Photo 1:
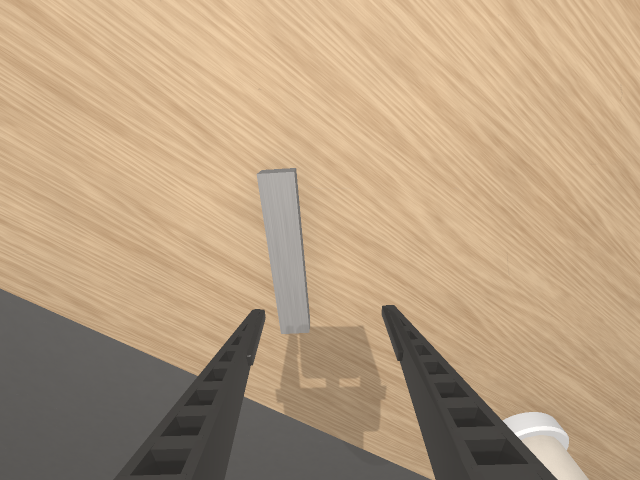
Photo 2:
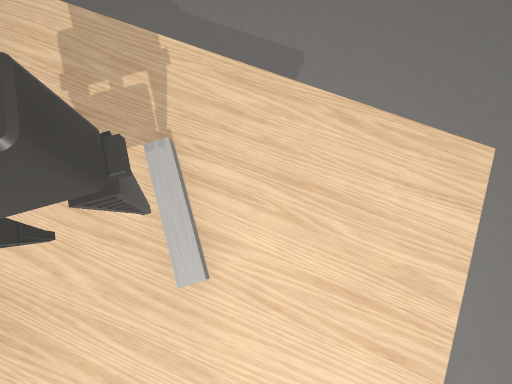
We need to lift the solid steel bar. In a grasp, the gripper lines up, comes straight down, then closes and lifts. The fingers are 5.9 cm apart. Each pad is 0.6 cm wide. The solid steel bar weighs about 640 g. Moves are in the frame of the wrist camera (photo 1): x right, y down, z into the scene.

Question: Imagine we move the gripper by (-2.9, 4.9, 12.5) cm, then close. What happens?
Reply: It swings in the fingers, since they grip too far from its center of mass.

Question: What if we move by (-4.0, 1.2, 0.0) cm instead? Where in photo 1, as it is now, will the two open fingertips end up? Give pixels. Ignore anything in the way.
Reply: (185, 336) and (301, 332)

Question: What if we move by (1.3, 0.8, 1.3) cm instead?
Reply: (293, 320) and (399, 317)

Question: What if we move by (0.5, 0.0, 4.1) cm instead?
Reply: (285, 296) and (374, 293)

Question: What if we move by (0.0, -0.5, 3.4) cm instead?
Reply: (276, 290) and (368, 287)

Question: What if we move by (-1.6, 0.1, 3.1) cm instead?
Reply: (249, 301) and (343, 298)

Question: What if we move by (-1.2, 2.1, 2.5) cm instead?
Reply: (254, 337) and (352, 334)

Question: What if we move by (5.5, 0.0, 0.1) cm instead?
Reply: (373, 312) and (488, 308)
